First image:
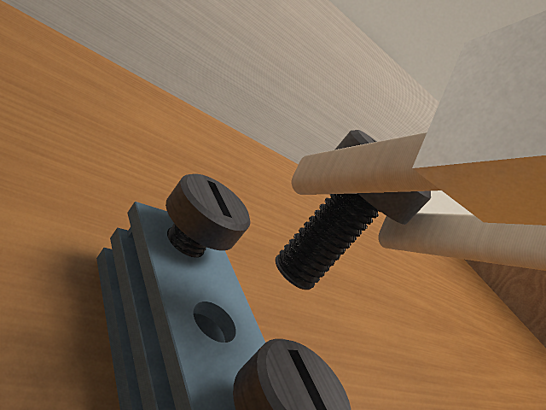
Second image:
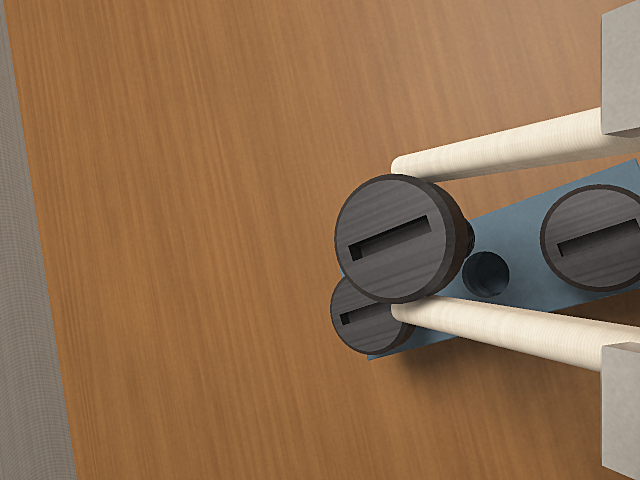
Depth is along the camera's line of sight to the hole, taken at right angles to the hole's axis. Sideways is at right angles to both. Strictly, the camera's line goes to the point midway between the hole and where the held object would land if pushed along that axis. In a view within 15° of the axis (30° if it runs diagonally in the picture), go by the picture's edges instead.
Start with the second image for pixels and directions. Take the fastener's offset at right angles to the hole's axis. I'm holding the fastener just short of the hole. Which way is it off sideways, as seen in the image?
Left.
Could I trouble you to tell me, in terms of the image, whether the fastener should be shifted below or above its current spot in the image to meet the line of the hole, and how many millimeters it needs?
Below, 12.7 mm
